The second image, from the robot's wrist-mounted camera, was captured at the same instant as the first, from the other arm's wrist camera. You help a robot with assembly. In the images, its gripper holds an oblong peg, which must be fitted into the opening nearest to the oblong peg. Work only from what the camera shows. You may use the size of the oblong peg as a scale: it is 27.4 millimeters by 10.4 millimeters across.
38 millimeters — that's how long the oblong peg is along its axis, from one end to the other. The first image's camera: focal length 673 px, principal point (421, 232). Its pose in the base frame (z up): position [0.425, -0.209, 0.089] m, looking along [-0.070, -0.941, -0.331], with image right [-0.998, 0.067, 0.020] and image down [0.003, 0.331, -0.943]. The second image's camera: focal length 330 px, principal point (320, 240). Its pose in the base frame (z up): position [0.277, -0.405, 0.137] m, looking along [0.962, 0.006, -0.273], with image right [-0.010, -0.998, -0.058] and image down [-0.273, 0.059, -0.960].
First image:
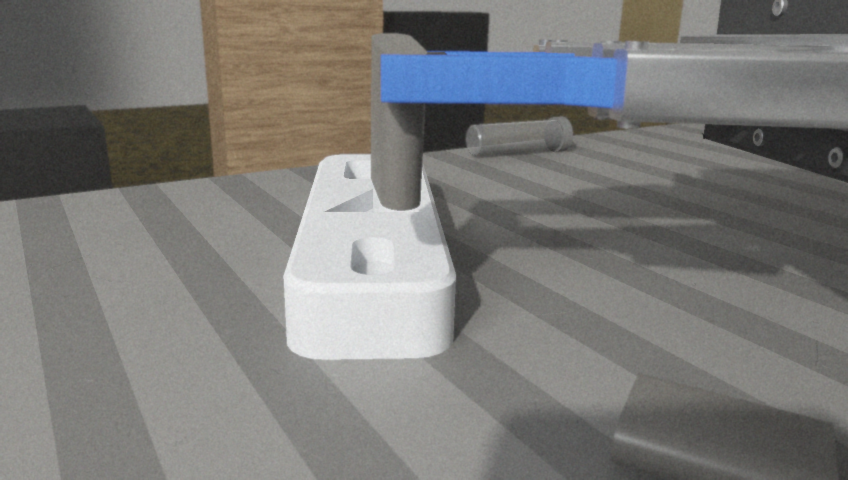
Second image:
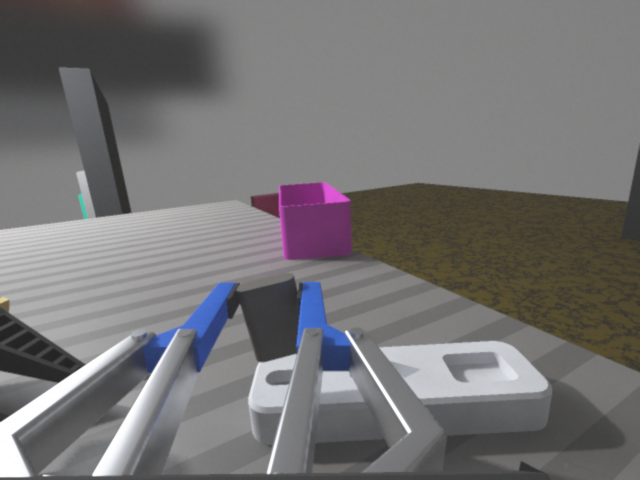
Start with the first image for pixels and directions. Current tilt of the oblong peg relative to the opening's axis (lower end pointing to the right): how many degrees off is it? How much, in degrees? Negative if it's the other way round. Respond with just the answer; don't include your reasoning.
-1

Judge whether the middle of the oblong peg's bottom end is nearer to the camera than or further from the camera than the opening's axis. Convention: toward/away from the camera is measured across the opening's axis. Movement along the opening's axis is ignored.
Nearer

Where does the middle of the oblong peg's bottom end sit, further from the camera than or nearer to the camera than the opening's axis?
Nearer

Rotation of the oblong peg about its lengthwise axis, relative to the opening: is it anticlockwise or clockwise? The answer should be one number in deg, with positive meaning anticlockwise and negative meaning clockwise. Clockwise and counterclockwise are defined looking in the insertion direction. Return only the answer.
+9

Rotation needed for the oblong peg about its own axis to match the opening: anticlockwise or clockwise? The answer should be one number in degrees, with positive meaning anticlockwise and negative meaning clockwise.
-9

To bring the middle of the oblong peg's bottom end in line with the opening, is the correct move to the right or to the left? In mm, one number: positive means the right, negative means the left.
-5.9

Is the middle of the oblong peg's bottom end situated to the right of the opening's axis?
Yes

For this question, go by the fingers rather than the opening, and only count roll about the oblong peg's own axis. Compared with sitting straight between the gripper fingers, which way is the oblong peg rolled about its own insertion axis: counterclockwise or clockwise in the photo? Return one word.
counterclockwise

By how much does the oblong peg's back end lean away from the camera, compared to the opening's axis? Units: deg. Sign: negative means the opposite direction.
-8

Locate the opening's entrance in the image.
(372, 254)

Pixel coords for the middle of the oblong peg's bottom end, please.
(394, 189)

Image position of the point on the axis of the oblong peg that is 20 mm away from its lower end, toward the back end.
(396, 116)

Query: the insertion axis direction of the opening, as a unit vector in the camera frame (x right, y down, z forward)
[-0.02, 0.94, 0.33]

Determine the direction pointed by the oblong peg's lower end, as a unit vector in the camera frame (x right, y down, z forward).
[-0.04, 0.89, 0.45]

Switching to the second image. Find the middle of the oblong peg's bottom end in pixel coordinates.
(283, 351)

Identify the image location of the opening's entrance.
(292, 376)

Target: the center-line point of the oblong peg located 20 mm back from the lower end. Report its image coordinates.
(273, 315)

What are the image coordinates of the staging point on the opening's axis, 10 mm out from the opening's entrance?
(291, 360)

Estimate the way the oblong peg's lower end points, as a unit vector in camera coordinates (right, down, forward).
[0.19, 0.94, 0.28]

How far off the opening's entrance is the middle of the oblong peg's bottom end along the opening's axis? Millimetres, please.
19.8 mm

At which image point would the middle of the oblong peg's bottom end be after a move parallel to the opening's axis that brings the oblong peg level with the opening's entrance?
(286, 384)

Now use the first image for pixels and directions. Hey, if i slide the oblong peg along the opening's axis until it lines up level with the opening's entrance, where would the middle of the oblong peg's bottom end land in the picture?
(394, 258)
